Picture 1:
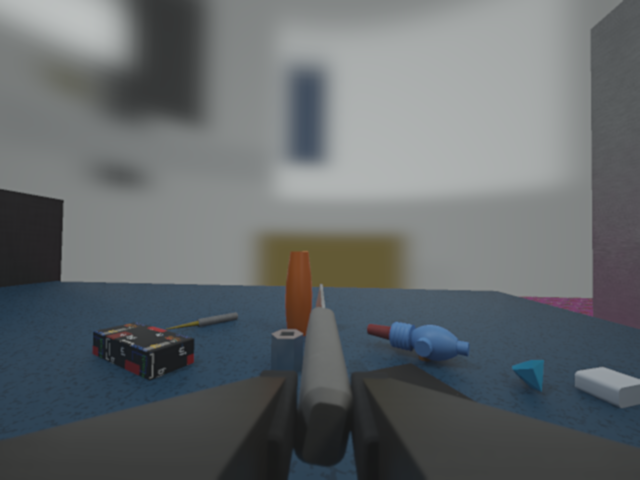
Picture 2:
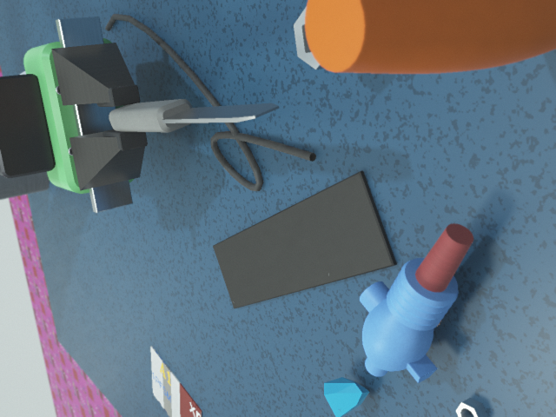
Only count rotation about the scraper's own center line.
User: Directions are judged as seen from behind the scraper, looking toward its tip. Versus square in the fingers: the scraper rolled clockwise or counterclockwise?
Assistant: Clockwise
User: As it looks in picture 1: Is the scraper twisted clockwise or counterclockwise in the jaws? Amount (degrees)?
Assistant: 11° clockwise
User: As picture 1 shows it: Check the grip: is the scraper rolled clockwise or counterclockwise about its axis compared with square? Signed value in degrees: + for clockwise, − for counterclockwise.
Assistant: 11
